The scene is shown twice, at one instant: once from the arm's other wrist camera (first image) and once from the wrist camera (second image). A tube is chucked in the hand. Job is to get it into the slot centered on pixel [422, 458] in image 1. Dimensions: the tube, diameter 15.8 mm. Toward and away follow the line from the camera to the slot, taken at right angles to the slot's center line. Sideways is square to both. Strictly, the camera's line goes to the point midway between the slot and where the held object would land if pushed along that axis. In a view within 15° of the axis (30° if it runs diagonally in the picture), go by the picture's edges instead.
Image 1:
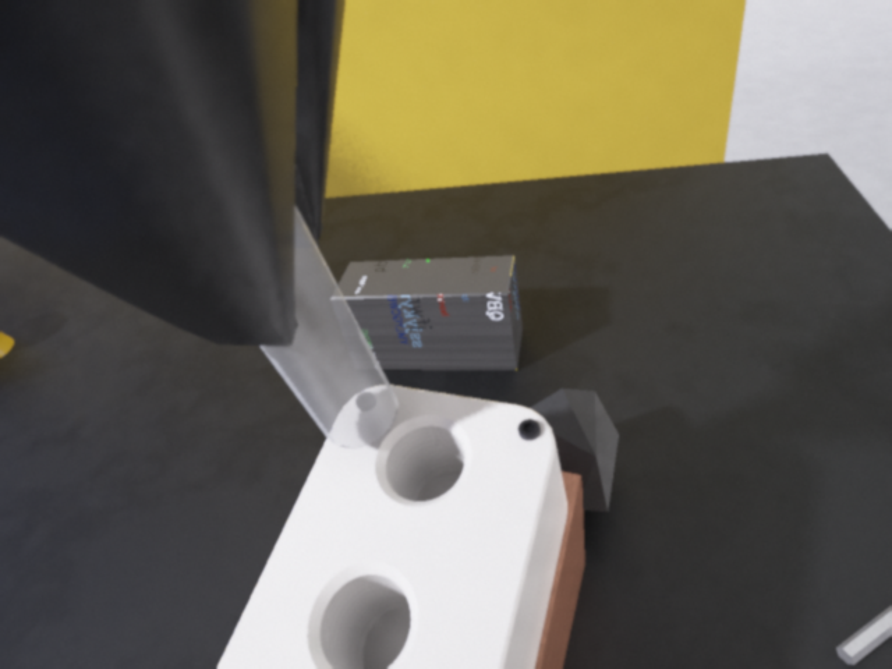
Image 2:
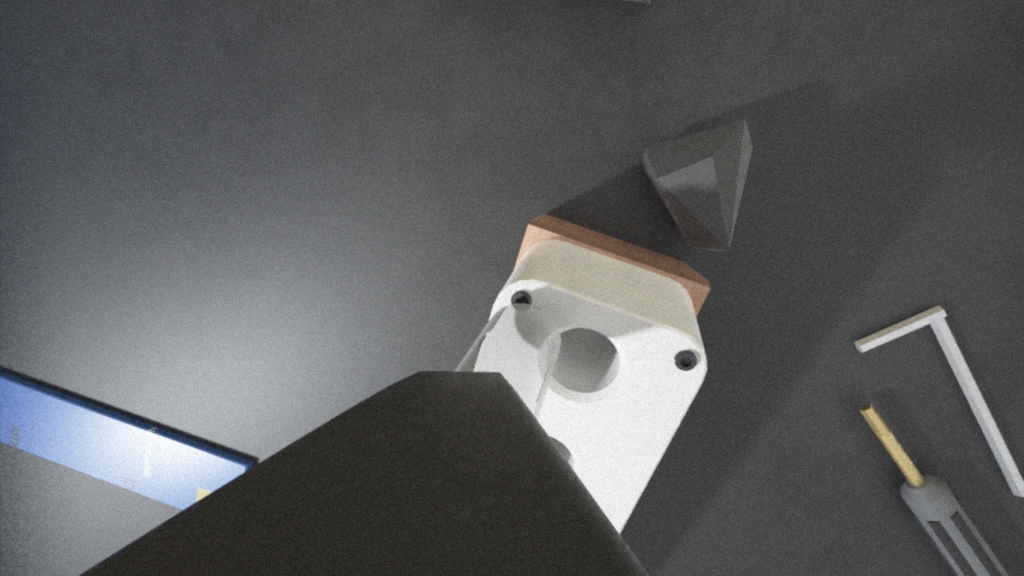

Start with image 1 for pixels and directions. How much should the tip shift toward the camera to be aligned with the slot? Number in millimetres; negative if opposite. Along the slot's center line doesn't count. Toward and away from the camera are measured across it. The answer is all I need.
13.2
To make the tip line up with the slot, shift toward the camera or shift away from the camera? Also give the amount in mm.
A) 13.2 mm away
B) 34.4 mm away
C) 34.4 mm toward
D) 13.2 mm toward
D
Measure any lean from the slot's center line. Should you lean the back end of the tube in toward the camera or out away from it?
toward
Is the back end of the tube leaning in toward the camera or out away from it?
away
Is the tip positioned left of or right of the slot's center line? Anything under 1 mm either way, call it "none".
left
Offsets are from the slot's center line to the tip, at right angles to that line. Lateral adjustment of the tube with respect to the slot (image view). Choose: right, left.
Right
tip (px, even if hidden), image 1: (361, 416)
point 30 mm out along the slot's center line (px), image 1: (372, 371)
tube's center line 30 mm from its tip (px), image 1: (299, 317)
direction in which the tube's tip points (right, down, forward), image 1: [0.24, 0.65, 0.72]
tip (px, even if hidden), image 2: (523, 337)
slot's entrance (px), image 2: (581, 365)
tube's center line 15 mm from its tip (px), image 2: (507, 371)
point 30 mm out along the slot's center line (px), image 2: (564, 456)
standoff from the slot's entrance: 4.7 mm
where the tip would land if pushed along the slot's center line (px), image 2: (528, 327)
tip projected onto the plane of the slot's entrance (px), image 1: (369, 427)
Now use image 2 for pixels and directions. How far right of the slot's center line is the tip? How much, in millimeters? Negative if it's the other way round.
-13.5
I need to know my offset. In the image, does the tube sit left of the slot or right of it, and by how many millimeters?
Left of it, 13.5 mm
